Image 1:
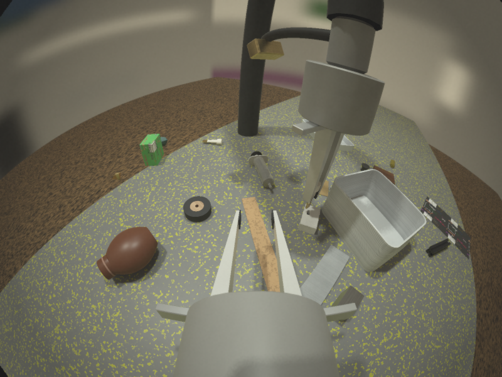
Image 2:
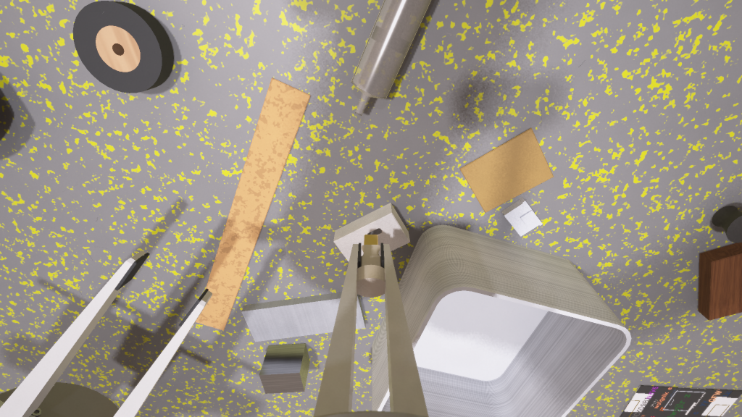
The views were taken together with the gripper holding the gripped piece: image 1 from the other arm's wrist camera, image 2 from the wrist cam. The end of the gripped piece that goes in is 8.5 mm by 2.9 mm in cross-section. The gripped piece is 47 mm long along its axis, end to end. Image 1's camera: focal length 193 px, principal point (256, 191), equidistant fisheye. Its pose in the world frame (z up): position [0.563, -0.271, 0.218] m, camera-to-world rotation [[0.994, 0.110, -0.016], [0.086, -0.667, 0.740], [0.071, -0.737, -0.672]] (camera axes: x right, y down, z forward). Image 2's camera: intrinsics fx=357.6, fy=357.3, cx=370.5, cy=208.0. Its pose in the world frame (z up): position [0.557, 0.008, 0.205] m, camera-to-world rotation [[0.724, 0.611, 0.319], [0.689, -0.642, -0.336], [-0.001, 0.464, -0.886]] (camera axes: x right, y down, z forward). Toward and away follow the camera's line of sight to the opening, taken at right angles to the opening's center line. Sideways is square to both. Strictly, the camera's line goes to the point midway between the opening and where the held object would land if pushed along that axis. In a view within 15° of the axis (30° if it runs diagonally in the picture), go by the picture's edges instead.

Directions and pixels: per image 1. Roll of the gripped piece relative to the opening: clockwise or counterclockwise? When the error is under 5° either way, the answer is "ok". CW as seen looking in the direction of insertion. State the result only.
Clockwise
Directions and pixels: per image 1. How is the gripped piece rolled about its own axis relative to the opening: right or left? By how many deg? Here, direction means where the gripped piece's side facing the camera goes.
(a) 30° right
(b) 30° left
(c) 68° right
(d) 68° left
b
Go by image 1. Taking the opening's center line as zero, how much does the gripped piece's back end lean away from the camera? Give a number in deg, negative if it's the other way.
0
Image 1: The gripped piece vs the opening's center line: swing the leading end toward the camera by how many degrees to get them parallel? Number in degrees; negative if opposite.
0
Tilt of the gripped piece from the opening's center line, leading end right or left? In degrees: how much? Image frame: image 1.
0°
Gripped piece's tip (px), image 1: (307, 207)
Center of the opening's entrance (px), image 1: (308, 212)
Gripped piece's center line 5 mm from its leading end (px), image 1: (308, 204)
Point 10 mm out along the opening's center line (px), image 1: (310, 207)
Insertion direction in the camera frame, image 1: [-0.07, 0.74, 0.67]
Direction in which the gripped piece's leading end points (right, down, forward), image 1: [-0.08, 0.73, 0.68]
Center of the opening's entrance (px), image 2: (374, 233)
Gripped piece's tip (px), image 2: (371, 236)
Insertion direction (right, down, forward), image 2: [0.00, -0.46, 0.89]
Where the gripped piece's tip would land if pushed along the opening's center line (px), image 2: (371, 228)
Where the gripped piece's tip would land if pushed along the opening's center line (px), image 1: (305, 211)
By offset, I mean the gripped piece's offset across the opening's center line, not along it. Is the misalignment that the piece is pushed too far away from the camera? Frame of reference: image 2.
No
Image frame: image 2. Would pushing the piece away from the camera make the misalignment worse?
No
